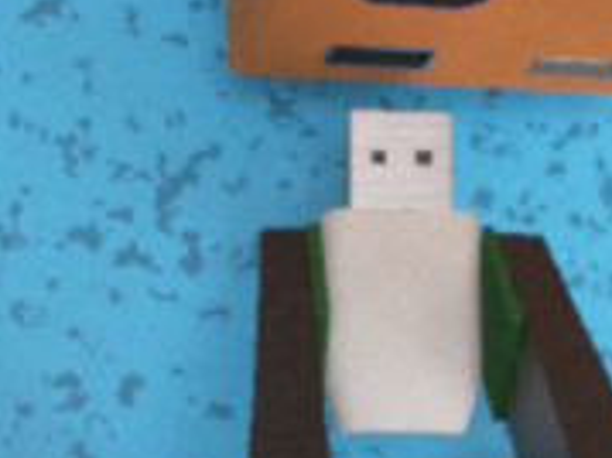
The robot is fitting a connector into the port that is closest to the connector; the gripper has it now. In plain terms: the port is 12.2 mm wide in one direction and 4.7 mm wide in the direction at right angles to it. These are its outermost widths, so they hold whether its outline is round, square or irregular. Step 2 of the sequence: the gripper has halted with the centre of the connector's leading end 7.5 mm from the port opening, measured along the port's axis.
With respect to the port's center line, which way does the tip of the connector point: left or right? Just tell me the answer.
right

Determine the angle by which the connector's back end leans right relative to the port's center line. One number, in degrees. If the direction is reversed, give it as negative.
-4

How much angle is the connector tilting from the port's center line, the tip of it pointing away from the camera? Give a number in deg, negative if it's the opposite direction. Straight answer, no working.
-7

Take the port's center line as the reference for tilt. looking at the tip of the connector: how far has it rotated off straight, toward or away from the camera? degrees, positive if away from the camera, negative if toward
-7°

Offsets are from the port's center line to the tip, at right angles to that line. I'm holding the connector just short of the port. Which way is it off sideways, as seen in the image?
Right.

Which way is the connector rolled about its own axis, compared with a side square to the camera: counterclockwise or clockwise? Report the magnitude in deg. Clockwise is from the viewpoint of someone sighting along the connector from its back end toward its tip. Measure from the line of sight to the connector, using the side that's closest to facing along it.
8° clockwise
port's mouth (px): (379, 57)
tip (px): (398, 115)
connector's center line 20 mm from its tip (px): (399, 283)
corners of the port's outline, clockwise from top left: (335, 46), (434, 51), (422, 68), (325, 62)
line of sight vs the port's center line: 66°
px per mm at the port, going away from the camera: 3.5
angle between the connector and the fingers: 48°
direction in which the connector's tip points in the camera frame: [0.01, -0.98, 0.22]
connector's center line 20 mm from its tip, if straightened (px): (411, 278)
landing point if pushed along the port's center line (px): (393, 57)
